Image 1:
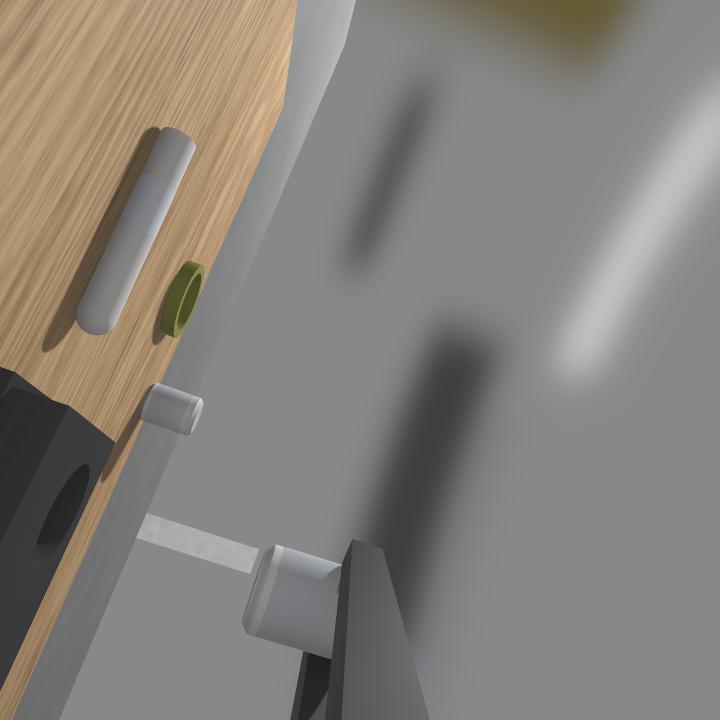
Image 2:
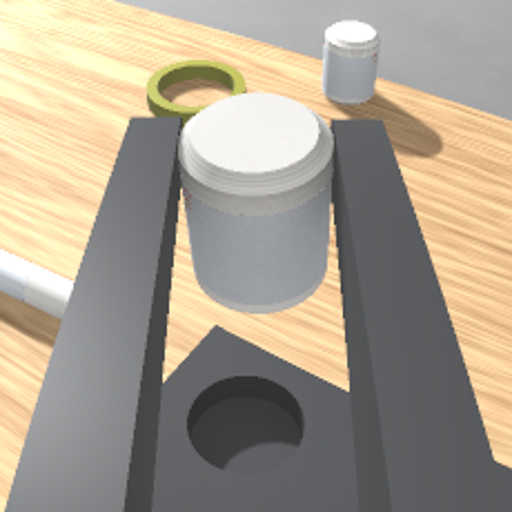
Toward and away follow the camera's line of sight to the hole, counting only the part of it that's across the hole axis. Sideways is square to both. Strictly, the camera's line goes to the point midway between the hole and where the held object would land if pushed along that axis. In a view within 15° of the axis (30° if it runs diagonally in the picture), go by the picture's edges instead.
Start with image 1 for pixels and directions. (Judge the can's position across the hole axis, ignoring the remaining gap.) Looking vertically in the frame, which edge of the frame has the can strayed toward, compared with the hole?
The bottom edge

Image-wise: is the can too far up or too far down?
Too far down

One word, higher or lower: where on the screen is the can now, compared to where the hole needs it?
lower

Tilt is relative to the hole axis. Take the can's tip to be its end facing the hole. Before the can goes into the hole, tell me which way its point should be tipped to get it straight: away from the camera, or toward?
Toward

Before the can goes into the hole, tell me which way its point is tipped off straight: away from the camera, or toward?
Away

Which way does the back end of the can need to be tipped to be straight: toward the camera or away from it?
The back end needs to be tipped away from the camera.
